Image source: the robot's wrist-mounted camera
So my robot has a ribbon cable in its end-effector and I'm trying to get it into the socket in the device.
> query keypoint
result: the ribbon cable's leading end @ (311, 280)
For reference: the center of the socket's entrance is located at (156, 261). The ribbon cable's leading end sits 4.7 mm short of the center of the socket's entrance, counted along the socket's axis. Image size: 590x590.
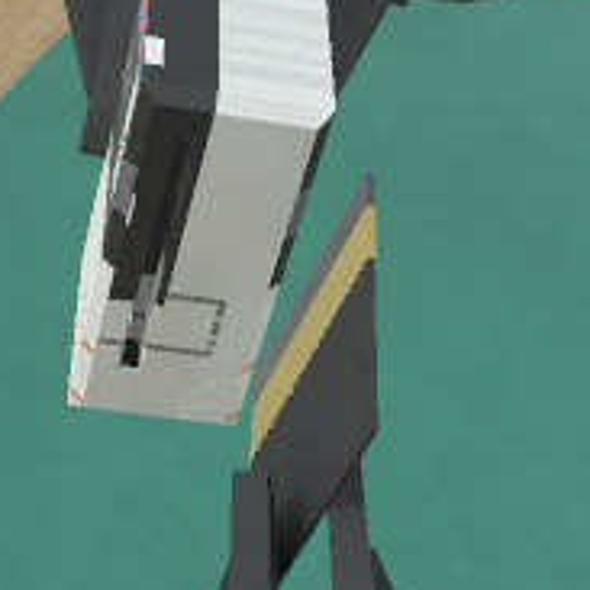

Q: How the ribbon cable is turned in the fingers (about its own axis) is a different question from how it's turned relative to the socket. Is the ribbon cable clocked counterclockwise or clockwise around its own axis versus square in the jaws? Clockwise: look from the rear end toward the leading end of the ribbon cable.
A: Clockwise
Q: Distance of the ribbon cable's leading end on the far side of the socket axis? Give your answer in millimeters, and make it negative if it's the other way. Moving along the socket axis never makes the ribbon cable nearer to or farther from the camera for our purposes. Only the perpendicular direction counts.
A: -1.9
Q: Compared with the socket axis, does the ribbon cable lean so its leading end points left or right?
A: Right
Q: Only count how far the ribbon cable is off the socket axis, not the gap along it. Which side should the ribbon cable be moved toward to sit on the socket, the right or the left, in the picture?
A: left
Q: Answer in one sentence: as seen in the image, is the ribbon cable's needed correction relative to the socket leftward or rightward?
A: Its needed correction is leftward.
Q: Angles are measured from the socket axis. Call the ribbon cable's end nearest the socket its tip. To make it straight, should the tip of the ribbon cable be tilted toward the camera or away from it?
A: The tip should be tilted 2.2° away from the camera.
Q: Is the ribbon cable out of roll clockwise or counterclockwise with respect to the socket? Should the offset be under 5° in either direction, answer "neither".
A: Clockwise
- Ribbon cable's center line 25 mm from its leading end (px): (306, 514)
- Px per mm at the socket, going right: 10.7
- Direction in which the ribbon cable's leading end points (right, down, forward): [0.00, -0.58, 0.81]
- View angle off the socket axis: 44.0°
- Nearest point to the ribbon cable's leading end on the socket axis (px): (154, 297)
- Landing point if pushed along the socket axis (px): (309, 244)
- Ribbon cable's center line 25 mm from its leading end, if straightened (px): (324, 506)
